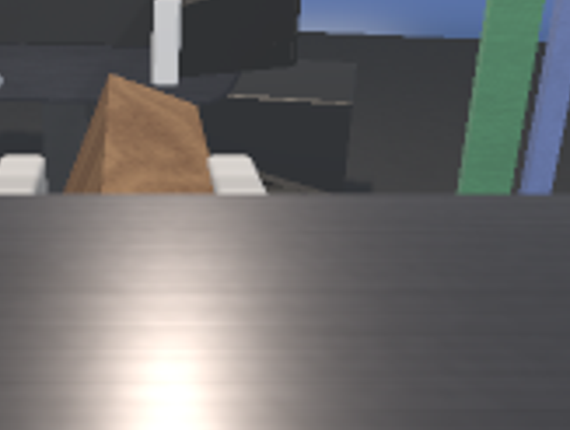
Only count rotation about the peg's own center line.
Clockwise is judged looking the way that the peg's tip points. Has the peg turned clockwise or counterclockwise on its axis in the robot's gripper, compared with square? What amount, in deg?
clockwise, 21 degrees
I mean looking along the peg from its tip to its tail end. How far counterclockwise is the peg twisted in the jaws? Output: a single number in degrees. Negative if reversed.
21
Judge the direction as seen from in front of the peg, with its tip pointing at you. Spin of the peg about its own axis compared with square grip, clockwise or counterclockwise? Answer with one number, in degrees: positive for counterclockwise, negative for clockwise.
21
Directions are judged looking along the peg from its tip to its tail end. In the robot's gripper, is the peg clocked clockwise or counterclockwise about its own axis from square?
counterclockwise
